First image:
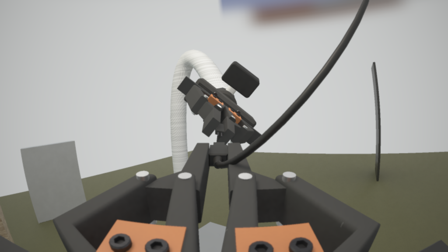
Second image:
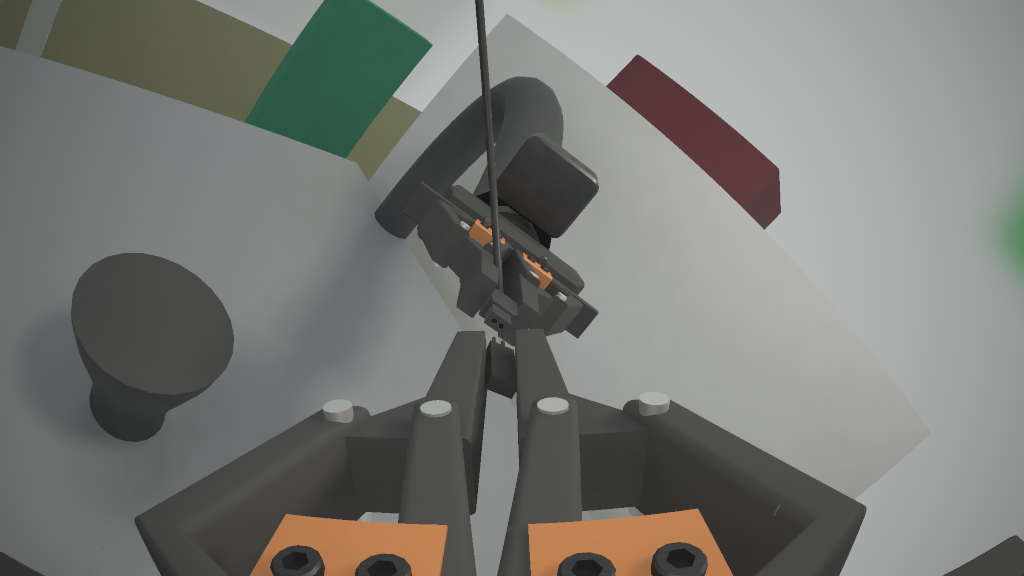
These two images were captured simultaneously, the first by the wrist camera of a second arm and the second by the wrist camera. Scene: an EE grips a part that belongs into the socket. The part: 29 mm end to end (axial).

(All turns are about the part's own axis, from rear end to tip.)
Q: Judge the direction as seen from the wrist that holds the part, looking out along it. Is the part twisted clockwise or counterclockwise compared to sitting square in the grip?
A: Clockwise

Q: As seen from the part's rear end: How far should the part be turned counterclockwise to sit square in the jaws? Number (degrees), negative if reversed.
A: 27

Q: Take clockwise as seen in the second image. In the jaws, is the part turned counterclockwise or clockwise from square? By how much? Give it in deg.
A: 27° clockwise
